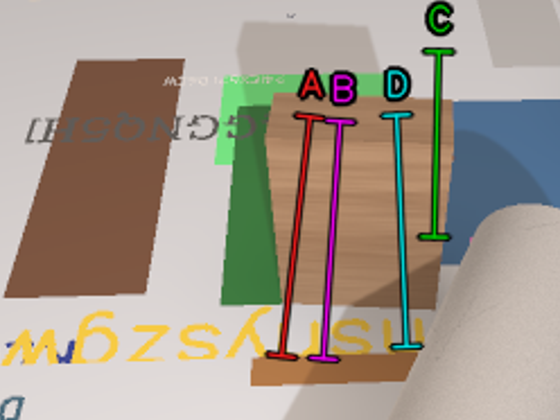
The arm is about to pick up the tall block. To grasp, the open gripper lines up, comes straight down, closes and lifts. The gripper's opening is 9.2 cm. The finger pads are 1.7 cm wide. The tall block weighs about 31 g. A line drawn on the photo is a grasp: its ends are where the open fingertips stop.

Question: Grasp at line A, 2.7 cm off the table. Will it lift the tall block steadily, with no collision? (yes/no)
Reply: yes
